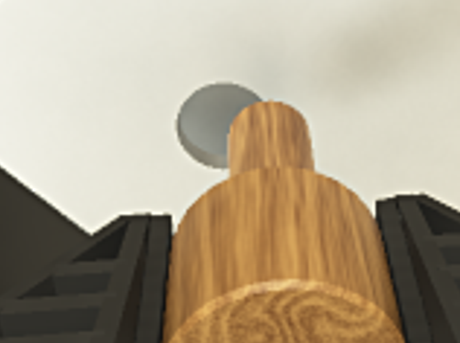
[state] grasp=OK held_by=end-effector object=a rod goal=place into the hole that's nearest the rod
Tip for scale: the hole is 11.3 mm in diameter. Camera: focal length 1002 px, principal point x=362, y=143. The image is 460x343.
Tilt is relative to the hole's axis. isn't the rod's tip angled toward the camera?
yes

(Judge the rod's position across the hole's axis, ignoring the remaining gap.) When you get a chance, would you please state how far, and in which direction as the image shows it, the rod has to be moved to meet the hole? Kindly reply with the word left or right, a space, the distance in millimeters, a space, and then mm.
left 5.2 mm

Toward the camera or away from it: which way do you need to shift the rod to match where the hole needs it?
Away

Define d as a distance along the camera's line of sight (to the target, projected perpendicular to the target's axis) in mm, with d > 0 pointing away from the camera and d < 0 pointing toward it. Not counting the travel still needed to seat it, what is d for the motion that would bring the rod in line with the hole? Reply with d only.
2.3
